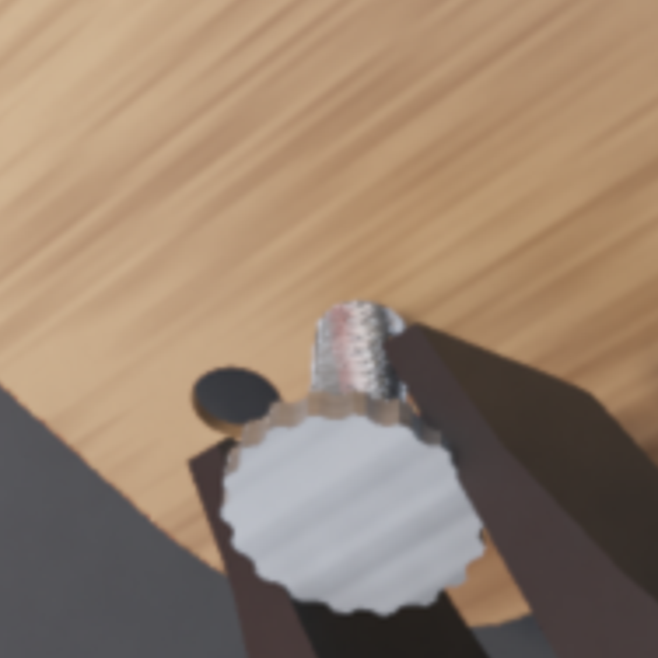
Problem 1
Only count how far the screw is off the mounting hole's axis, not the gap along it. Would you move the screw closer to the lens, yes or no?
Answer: No
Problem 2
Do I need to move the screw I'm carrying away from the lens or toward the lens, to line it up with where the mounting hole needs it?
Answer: I need to move it away from the lens.
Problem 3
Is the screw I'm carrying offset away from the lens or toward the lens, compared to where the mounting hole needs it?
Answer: It's offset toward the lens.
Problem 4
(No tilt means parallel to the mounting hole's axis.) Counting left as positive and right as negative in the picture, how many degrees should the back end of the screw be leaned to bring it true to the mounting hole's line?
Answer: 3°
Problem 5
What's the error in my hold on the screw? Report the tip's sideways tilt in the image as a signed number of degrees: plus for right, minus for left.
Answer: -3°
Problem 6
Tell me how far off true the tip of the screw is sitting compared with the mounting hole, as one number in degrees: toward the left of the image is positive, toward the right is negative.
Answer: 3°
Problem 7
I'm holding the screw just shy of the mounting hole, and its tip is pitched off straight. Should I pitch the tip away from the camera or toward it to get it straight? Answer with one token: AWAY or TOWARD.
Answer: TOWARD
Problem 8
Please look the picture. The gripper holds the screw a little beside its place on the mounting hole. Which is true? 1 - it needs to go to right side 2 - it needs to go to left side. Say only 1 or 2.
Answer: 2
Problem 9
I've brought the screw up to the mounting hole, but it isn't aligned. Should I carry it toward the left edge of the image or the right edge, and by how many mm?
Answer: The left edge, 5.6 mm
